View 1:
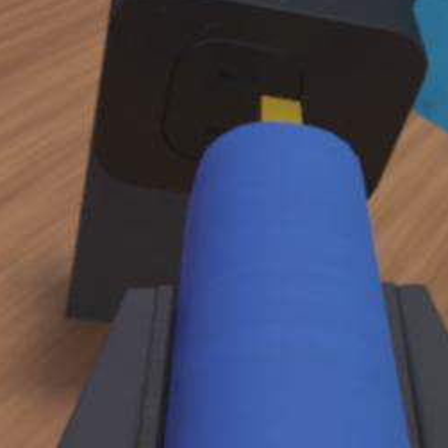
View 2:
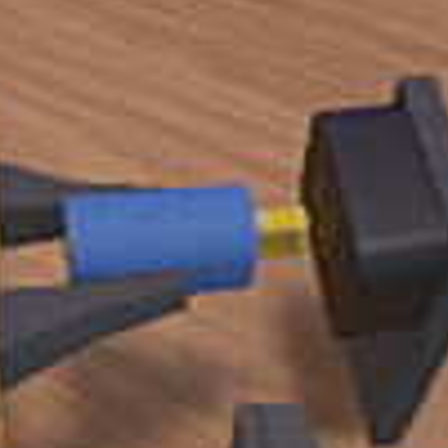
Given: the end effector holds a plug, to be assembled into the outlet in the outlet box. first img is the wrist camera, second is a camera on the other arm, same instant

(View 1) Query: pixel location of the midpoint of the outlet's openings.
[231, 106]
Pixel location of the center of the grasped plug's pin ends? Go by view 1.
[270, 131]
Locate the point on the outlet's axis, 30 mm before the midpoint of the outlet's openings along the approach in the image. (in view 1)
[225, 244]
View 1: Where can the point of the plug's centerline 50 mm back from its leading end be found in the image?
[280, 422]
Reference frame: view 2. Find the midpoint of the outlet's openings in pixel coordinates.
[322, 212]
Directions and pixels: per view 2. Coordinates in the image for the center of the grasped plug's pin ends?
[303, 231]
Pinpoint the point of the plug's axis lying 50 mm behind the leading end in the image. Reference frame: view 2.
[117, 248]
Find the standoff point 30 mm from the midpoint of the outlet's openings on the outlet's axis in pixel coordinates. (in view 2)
[214, 225]
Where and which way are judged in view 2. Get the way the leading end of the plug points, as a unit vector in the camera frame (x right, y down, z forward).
[1.00, -0.06, 0.06]
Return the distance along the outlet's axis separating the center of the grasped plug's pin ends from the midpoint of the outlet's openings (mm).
7.1 mm
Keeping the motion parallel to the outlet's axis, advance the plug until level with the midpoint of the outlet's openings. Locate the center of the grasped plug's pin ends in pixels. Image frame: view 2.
[328, 228]
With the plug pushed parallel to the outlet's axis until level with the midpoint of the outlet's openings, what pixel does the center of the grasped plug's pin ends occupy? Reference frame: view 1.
[269, 103]
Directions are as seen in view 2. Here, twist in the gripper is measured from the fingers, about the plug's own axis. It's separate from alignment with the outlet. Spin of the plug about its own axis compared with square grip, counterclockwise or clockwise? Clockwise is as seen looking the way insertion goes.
clockwise
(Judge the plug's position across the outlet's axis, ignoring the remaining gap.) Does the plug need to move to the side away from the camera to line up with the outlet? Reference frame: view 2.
Yes
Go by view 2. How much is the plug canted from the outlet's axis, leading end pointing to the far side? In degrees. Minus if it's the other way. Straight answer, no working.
2
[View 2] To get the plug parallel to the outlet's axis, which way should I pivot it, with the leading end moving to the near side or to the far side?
near side
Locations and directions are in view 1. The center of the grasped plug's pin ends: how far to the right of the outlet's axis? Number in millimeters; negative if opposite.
6.7
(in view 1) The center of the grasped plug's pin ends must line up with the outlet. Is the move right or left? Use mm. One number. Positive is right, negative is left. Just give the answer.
-6.7
